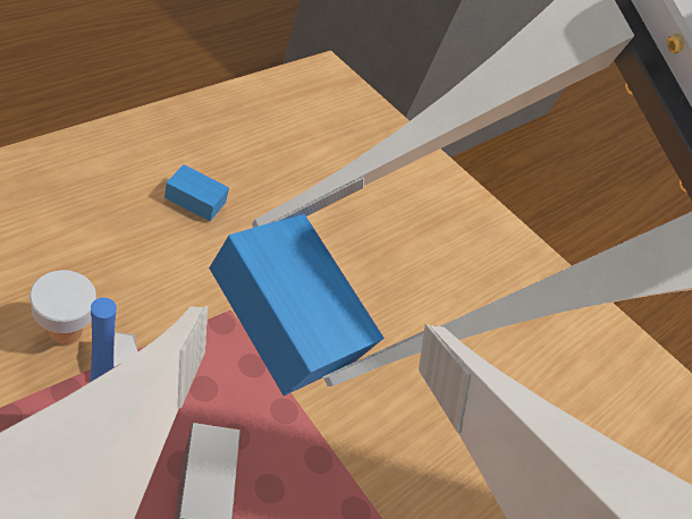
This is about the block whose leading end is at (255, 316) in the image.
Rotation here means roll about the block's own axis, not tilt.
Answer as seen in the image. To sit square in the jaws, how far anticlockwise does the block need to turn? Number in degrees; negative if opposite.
-9
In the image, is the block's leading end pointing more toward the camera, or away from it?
toward
